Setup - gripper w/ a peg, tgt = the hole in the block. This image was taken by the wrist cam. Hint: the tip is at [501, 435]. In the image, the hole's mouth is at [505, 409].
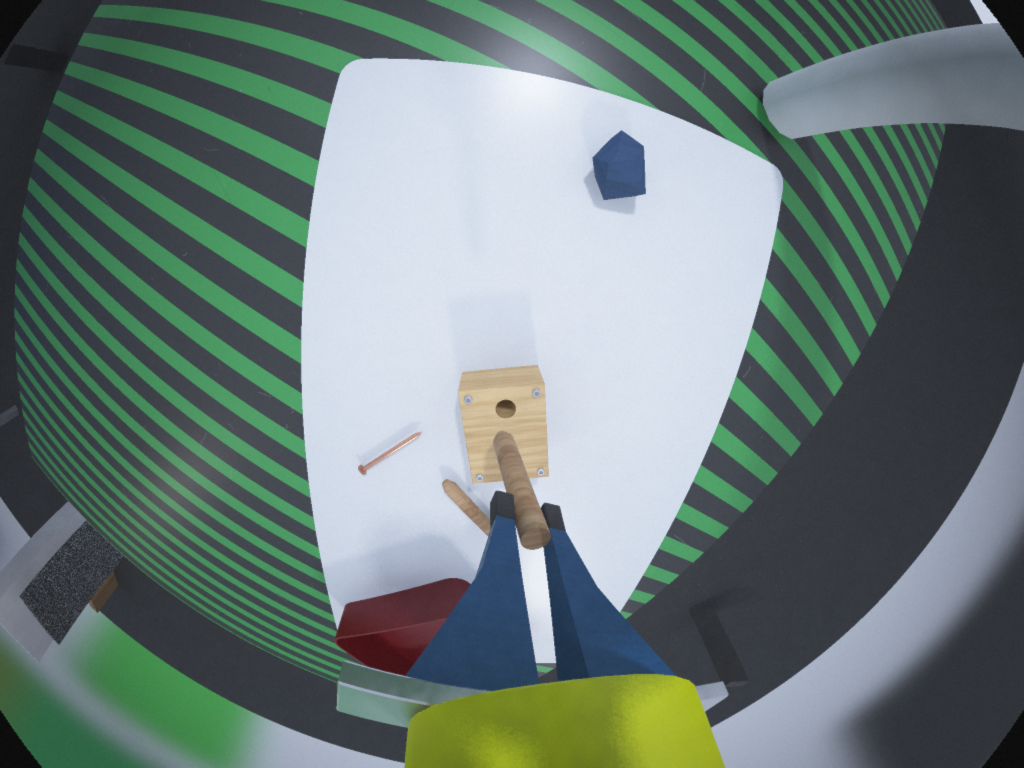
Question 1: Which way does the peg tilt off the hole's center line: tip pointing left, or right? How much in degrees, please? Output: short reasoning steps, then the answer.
Tip at [501, 435]
50 mm back along its center line: [519, 491]
If it were straight, that would be at [505, 491]
The difference has a component of 14.7 px right
At about 2.32 px/mm, that's 14.7 / 2.32 = 6.3 mm
Its rear end leans asin(6.3 / 50) = 7° that way, so its tip points left
Answer: Left, 7 degrees
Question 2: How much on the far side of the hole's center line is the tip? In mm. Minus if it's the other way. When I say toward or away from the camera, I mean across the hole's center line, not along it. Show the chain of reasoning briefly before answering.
Tip at [501, 435], hole at [505, 409]
Gap along the axis ≈ 27.3 mm
Pushed straight in, it lands at [500, 413]
Its miss has a component of 4.2 px away from the camera
Scale that way ≈ 1.48 px/mm
Offset = 4.2 / 1.48 = 2.8 mm
Answer: 2.8
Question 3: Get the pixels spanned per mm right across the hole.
1.6
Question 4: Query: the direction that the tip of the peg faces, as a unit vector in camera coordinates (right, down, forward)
[-0.18, -0.36, 0.91]
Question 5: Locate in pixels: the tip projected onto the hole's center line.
[507, 430]
